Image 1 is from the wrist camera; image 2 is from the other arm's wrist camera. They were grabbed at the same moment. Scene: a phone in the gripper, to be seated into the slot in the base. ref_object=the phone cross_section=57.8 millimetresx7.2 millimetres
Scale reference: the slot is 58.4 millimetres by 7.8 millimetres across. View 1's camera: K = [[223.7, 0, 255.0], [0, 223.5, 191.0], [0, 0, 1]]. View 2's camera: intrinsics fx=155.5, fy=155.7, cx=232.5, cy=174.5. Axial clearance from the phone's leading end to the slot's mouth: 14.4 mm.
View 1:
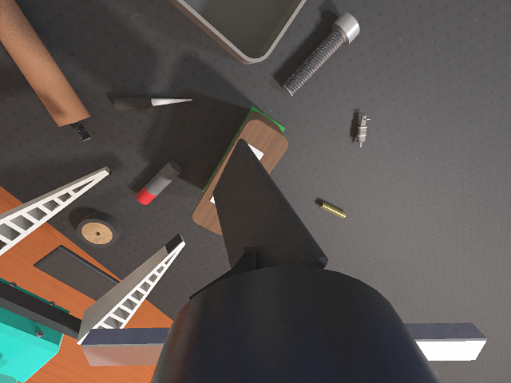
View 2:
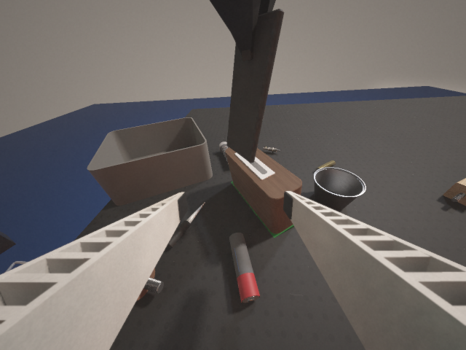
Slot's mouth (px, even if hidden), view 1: (235, 178)
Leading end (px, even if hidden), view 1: (228, 168)
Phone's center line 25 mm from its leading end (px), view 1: (234, 182)
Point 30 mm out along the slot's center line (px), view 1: (232, 191)
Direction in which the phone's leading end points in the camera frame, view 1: [-0.28, -0.54, 0.80]
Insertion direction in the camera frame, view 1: [0.01, -0.41, 0.91]
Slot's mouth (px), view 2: (252, 162)
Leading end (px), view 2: (239, 153)
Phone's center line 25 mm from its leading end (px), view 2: (241, 134)
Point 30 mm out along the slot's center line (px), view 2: (249, 142)
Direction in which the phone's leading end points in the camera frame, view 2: [-0.11, 0.84, 0.53]
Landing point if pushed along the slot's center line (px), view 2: (240, 162)
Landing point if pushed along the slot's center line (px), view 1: (230, 163)
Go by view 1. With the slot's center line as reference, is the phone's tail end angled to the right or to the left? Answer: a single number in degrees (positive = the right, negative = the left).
19
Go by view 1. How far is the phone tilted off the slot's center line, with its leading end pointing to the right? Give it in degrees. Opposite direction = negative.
-19
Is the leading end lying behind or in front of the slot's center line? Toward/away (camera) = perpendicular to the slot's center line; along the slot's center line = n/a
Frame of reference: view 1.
In front
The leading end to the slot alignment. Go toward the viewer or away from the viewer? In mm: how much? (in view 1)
13 mm away
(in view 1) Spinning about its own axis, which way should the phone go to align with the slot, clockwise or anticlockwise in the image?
It should go clockwise.
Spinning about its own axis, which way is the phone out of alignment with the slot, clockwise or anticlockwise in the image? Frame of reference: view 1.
It's out anticlockwise.
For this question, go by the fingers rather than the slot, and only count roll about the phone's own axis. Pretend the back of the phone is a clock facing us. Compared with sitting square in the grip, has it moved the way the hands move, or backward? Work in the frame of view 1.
It has moved the way the hands move, 30°.
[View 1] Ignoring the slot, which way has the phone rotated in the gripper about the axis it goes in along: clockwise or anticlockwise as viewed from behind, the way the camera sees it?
clockwise
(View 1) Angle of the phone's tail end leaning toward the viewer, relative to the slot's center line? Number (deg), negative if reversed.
-4
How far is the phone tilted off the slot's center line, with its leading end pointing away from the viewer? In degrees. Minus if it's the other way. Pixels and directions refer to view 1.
-4
